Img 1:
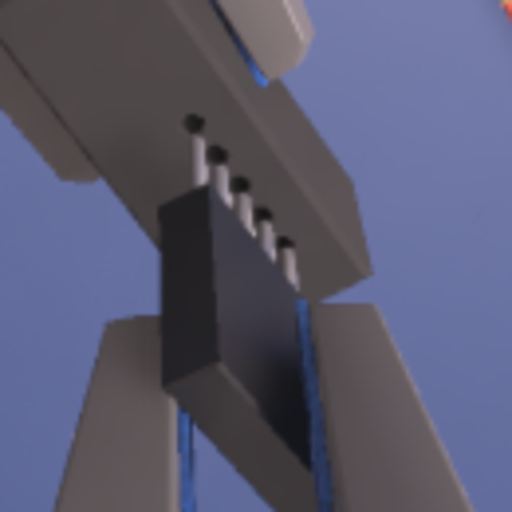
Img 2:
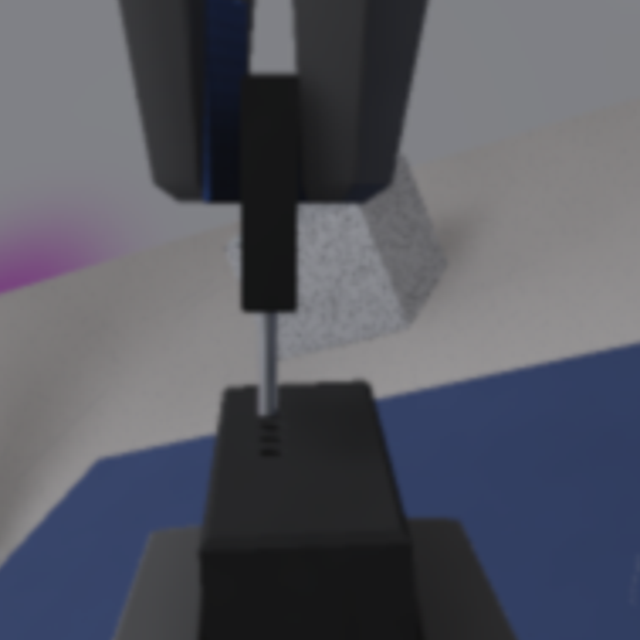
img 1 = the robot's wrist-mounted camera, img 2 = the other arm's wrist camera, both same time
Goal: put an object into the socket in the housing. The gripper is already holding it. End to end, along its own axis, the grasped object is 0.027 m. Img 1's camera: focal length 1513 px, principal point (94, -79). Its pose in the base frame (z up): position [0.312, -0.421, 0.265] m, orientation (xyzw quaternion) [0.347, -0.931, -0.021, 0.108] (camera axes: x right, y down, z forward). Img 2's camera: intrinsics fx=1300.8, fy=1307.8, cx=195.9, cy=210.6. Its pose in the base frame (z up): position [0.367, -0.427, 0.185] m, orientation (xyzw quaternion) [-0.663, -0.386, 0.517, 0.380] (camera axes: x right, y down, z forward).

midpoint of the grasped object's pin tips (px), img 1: (241, 200)
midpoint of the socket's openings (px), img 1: (238, 187)
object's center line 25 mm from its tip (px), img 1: (263, 438)
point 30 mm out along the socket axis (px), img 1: (259, 428)
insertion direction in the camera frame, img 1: [0.04, -0.36, 0.93]
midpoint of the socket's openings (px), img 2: (272, 426)
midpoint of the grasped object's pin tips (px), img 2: (268, 400)
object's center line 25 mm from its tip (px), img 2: (270, 106)
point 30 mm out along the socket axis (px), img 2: (251, 73)
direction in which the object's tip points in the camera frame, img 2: [-0.01, 1.00, 0.01]
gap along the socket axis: 2.2 mm
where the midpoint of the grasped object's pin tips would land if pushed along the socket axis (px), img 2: (270, 426)
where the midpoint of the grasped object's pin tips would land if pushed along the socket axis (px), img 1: (240, 185)
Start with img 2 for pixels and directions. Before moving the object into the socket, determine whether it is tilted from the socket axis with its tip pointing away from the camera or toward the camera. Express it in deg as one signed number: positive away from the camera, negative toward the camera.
-7
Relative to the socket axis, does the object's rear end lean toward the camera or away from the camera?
away
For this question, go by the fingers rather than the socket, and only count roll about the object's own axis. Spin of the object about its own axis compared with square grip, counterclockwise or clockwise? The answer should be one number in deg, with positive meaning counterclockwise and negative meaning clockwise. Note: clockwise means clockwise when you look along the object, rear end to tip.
28
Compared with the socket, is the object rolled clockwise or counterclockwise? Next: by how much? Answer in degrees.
0°
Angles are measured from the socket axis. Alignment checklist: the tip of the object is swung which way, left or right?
left
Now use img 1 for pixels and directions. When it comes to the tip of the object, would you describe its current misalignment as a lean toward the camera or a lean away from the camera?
Toward
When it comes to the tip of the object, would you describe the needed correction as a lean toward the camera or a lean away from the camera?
Away
